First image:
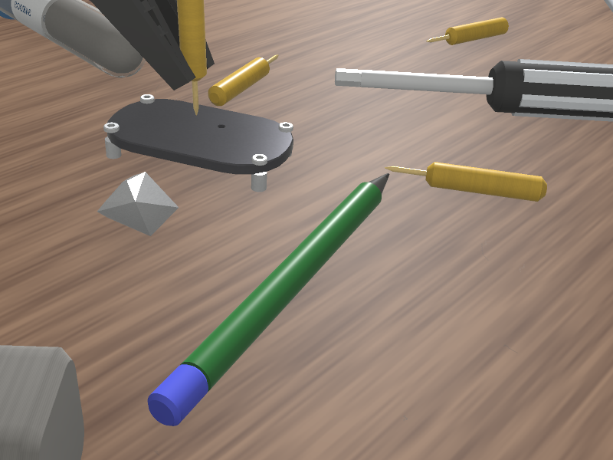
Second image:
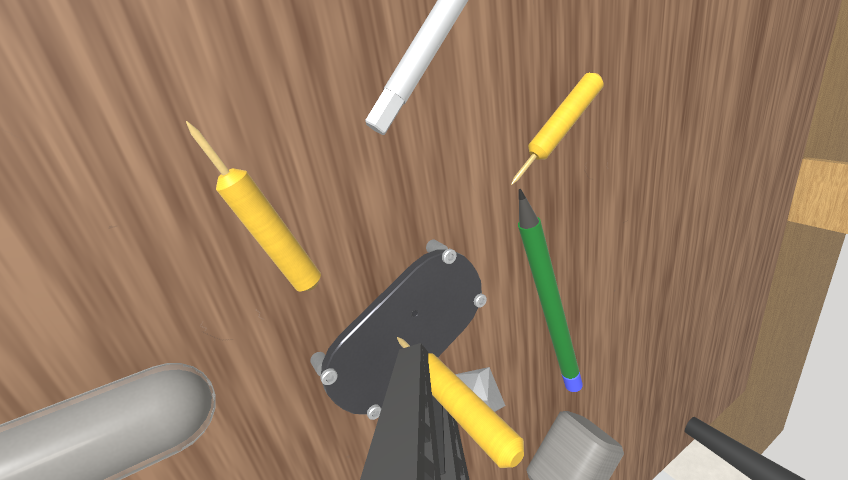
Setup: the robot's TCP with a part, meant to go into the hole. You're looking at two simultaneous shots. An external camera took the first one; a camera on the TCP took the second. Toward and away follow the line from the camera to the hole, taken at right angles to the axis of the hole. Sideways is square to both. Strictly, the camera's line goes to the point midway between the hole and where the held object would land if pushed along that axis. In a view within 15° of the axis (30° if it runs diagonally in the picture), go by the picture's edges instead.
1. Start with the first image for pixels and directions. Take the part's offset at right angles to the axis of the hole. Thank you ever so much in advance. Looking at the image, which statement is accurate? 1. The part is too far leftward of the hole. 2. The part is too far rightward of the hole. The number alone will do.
1

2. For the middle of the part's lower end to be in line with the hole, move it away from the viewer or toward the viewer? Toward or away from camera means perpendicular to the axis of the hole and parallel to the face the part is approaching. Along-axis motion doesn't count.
toward

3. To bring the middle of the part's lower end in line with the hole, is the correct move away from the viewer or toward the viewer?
toward

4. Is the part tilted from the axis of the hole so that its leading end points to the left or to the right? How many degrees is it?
1.5° right

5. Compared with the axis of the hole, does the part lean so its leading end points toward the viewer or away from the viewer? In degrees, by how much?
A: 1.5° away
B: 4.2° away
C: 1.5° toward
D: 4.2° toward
B
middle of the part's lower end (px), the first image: (196, 115)
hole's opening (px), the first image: (221, 126)
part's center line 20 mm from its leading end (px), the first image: (193, 61)
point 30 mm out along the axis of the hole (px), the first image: (221, 41)
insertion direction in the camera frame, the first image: [-0.06, 0.83, 0.56]
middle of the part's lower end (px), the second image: (397, 337)
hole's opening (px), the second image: (414, 313)
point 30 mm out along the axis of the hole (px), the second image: (470, 362)
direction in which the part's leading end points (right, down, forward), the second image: [-0.56, -0.35, 0.75]
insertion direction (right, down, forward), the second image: [-0.52, -0.31, 0.80]
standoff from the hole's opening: 2 mm
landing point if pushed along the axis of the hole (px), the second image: (394, 334)
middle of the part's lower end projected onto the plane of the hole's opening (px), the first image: (196, 120)
